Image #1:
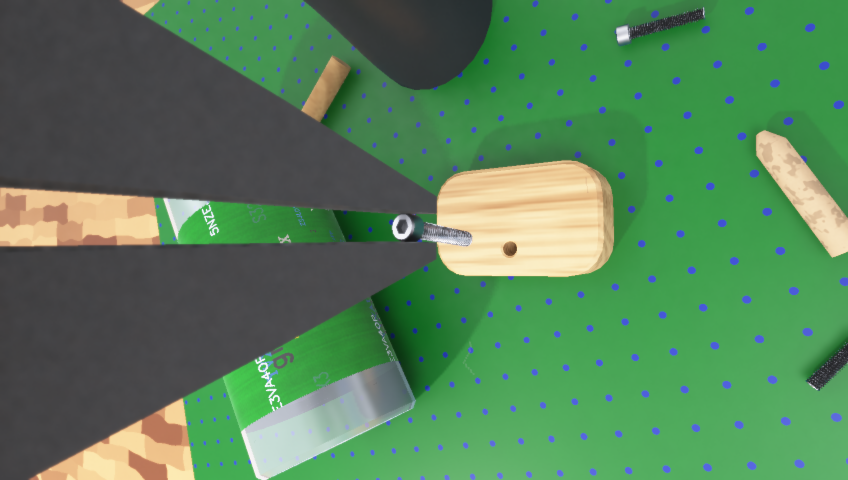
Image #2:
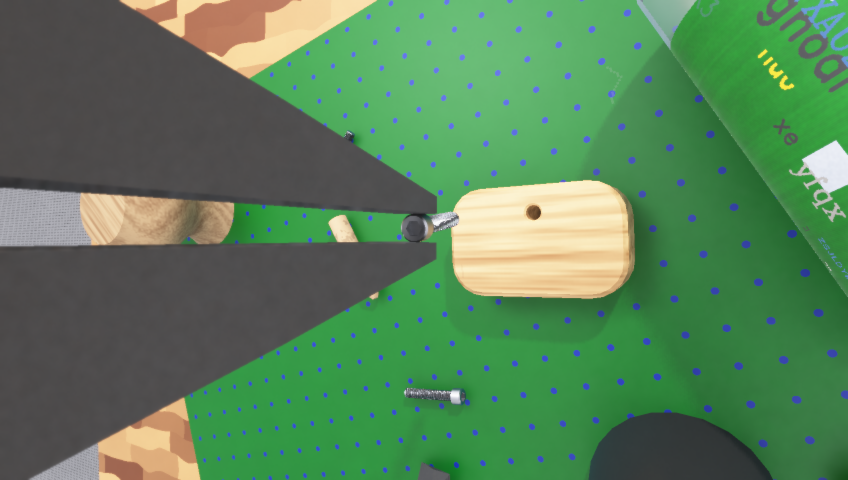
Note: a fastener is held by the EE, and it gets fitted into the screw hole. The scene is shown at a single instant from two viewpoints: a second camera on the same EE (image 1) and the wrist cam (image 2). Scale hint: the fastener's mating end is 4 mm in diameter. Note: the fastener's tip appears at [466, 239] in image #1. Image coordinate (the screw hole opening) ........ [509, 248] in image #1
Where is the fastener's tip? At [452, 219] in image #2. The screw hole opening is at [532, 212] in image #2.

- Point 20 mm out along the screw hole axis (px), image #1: [483, 248]
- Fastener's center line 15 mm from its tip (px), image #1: [430, 232]
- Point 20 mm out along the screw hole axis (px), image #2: [512, 211]
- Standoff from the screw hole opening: 45.2 mm
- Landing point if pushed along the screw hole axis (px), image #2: [511, 220]
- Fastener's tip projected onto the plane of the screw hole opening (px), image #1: [530, 241]
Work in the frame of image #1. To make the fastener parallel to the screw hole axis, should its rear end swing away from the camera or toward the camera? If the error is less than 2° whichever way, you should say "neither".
Toward
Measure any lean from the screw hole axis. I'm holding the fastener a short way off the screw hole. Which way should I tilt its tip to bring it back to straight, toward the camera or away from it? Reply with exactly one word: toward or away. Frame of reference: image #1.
away
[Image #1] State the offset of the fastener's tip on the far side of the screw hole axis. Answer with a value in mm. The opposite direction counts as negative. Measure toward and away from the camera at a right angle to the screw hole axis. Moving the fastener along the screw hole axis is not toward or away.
-7.2
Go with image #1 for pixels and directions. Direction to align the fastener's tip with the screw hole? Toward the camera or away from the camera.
Away
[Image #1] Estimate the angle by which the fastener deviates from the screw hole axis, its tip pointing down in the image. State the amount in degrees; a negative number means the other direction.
5
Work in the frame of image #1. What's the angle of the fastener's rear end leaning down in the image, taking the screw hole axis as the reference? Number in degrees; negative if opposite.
-5
